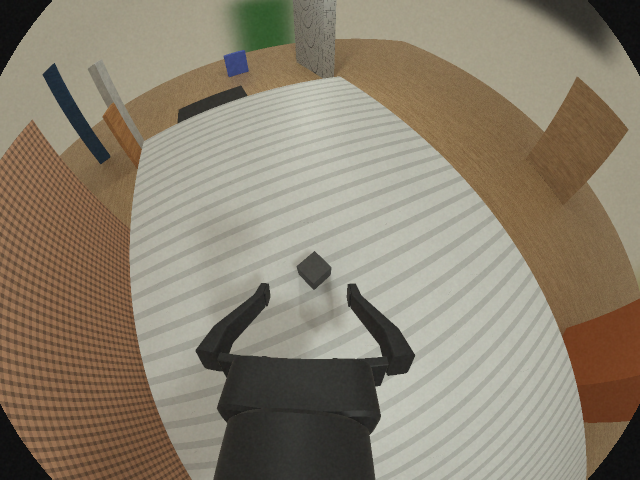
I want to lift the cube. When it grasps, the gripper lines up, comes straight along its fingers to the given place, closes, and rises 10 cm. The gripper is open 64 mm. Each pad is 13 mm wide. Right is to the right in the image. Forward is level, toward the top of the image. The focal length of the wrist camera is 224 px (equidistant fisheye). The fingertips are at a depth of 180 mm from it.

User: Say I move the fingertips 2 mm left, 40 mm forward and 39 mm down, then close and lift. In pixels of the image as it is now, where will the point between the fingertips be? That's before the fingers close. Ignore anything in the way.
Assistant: [308, 263]

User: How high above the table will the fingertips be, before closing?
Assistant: 26 mm

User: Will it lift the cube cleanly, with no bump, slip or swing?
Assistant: Yes.
